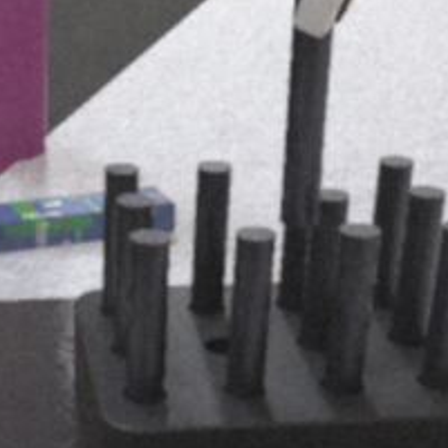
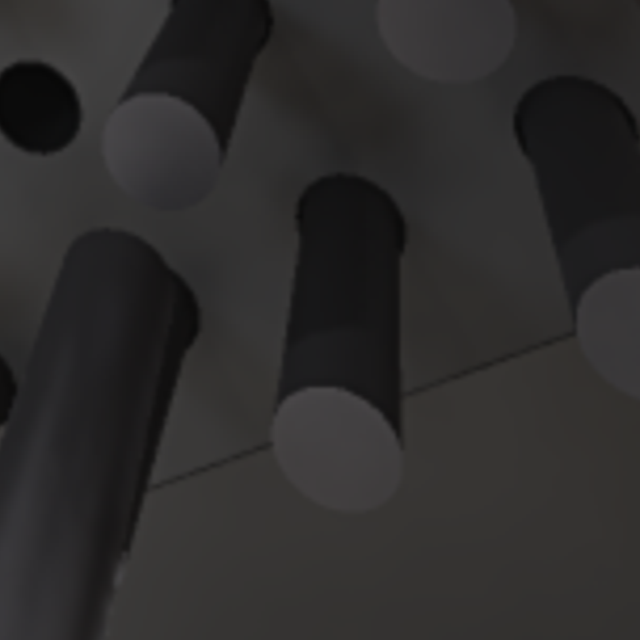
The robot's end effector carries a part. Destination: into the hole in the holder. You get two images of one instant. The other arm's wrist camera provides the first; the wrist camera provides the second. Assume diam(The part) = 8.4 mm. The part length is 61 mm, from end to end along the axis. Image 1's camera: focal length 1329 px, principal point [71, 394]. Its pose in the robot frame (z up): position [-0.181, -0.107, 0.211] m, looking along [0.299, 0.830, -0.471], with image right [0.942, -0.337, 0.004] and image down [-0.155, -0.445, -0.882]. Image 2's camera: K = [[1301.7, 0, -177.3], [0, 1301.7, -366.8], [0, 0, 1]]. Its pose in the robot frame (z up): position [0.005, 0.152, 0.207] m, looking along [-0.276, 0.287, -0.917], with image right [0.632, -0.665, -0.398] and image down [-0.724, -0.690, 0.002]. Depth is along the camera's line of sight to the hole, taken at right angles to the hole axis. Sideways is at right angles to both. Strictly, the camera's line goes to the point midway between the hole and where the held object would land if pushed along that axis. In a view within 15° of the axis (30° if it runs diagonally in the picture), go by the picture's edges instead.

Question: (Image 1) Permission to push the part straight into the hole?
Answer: Not yet. Tilt the part's rear end 8° to the far side, pivoting on its tip. Move the part 14.3 mm left and 4.1 mm to the far side. Then push it straight in.
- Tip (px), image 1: [298, 219]
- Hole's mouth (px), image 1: [224, 346]
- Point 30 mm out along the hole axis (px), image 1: [232, 225]
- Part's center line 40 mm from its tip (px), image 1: [311, 41]
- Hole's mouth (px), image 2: [35, 107]
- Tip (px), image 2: [117, 280]
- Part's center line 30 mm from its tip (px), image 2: [27, 610]
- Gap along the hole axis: 33.7 mm
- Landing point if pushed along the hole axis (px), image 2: [182, 124]
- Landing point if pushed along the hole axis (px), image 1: [286, 358]
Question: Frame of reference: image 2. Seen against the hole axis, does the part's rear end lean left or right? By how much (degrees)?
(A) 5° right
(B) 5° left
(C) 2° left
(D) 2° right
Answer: A
